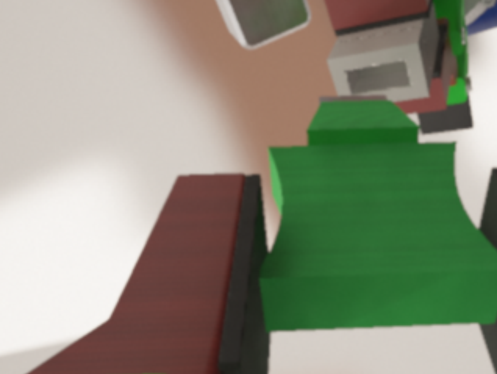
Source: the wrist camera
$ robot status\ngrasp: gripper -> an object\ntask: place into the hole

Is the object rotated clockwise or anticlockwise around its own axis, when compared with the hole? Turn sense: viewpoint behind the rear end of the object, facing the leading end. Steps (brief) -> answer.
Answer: Across its leading end, its midline runs from (320, 108) to (383, 106)
Matched to the hole, that would run from (322, 116) to (382, 98)
So it's rolled about 16° clockwise
So: Clockwise

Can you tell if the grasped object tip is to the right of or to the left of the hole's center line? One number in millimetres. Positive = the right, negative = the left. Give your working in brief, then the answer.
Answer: Leading end at (352, 107), hole at (377, 78)
Gap along the axis ≈ 14.3 mm
Pushed straight in, it lands at (365, 71)
Its miss has a component of 13.7 px to the left
Scale that way ≈ 4.81 px/mm
Offset = 13.7 / 4.81 = 2.8 mm
So: -2.8

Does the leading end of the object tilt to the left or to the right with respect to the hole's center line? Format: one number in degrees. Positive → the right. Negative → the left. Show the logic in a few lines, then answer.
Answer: Leading end at (352, 107)
30 mm back along its center line: (368, 208)
If it were straight, that would be at (312, 214)
The difference has a component of 50.5 px to the right
At about 6.99 px/mm, that's 50.5 / 6.99 = 7.2 mm
Its rear end leans asin(7.2 / 30) = 14° that way, so its leading end points to the left
So: -14

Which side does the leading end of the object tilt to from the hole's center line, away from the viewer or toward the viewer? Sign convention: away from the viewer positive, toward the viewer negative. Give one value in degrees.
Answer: 7

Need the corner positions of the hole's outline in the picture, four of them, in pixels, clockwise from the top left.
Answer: (345, 71), (405, 60), (410, 85), (352, 94)

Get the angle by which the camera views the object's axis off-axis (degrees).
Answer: 28

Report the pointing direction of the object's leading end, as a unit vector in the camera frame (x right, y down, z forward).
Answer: [-0.04, -0.60, 0.80]
